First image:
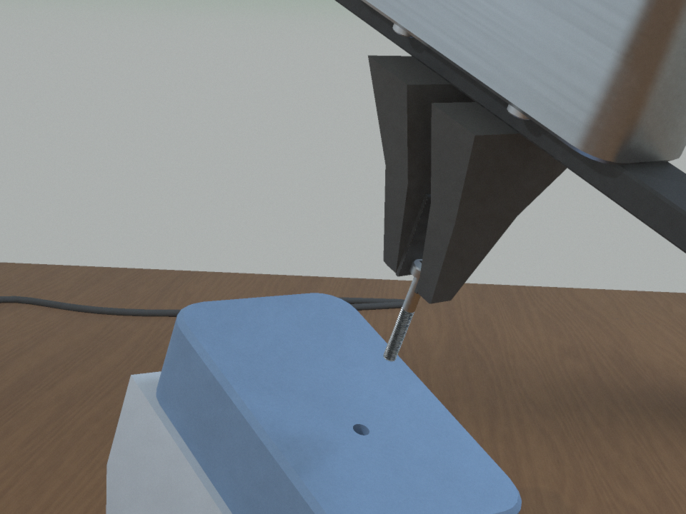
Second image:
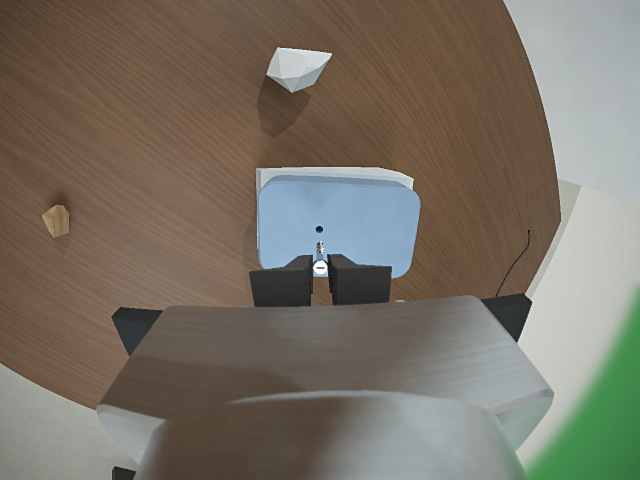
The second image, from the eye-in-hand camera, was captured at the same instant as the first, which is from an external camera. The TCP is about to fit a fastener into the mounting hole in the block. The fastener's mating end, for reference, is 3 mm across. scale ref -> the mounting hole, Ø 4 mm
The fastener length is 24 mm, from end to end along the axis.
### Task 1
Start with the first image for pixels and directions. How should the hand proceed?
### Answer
It's lined up and straight, so push it straight in.

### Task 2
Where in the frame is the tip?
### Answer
(389, 357)

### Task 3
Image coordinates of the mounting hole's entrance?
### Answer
(361, 429)

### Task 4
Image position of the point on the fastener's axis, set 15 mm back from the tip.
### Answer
(411, 302)

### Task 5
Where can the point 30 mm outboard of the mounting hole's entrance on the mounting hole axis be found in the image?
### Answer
(402, 323)

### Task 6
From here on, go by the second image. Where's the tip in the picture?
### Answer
(319, 244)

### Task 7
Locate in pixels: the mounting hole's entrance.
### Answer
(319, 229)

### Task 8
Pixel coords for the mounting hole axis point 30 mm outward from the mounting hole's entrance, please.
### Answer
(320, 252)

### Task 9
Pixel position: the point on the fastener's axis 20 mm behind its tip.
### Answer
(320, 262)

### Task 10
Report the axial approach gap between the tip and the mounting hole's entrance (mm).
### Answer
20.6 mm

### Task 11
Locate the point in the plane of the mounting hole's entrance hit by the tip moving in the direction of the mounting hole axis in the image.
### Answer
(319, 229)

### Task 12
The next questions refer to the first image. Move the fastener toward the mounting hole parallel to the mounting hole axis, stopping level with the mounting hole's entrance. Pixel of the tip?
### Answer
(361, 429)
